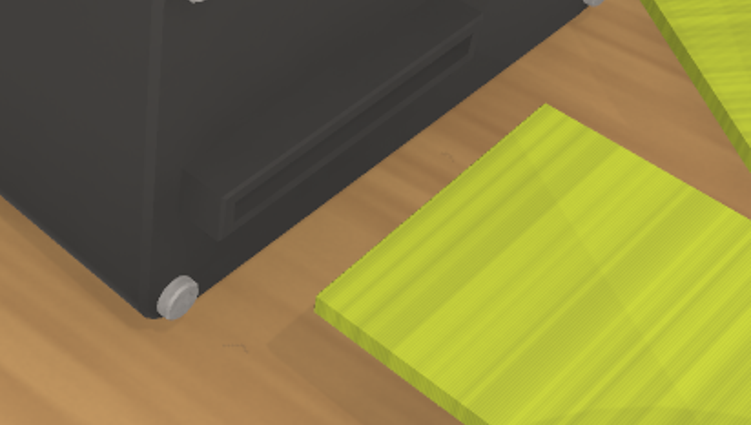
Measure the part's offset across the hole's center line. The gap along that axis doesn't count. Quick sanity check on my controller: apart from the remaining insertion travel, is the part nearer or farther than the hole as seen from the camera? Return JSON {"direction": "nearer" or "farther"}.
{"direction": "farther"}
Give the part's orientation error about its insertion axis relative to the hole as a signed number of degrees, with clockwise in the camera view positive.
-3°
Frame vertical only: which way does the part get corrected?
Toward the top
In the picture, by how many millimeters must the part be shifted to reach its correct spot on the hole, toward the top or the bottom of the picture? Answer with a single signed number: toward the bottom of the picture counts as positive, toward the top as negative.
-2.9 mm
